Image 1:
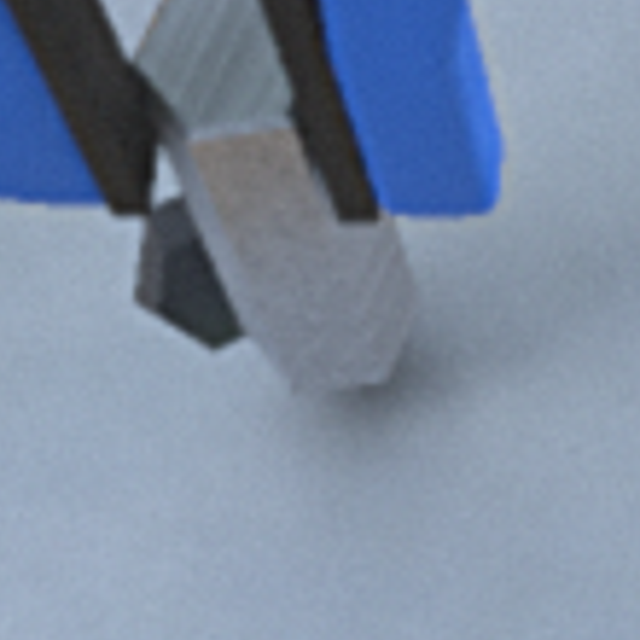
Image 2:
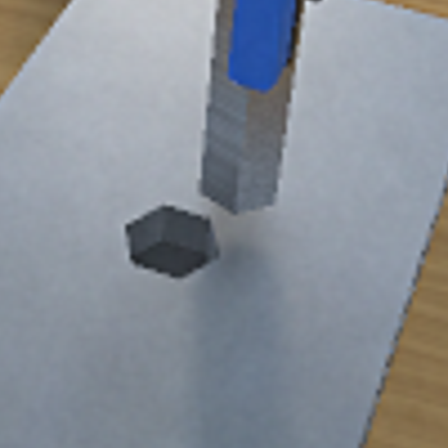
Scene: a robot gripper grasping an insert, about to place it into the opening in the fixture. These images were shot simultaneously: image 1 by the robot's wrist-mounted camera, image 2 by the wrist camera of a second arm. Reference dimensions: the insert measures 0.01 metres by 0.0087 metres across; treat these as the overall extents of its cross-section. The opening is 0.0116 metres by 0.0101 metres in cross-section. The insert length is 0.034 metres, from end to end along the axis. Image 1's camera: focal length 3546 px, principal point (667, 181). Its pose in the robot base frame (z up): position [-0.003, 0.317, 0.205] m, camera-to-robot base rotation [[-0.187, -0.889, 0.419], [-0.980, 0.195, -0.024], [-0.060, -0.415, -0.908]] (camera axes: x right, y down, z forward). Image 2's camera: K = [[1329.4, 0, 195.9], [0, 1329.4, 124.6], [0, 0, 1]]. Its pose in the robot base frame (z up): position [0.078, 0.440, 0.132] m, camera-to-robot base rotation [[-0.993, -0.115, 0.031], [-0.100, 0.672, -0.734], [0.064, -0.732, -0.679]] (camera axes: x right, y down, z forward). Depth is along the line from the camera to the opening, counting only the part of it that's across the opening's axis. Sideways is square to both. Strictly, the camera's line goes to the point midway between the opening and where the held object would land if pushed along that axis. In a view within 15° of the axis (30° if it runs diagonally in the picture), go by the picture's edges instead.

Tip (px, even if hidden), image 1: (334, 319)
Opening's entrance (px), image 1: (225, 258)
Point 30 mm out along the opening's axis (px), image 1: (120, 20)
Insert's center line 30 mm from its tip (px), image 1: (243, 82)
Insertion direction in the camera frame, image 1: [0.06, 0.41, 0.91]
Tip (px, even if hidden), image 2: (239, 186)
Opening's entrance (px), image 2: (172, 241)
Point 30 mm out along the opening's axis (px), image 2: (187, 35)
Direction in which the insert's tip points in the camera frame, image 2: [-0.06, 0.73, 0.68]
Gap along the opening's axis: 4.1 mm
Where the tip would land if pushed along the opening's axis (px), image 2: (236, 210)
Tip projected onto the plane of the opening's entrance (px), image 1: (344, 346)

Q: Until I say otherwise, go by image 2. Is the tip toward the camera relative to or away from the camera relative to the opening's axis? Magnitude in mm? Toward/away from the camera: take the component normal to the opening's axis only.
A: Away, 5.8 mm

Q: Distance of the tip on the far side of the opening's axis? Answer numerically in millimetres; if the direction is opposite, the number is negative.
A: 5.8

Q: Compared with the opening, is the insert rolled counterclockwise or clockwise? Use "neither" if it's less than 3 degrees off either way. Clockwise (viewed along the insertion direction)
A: Clockwise

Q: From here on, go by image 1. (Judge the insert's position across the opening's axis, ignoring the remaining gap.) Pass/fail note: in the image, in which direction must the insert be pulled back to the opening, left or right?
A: Left

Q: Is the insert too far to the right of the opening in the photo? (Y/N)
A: Y
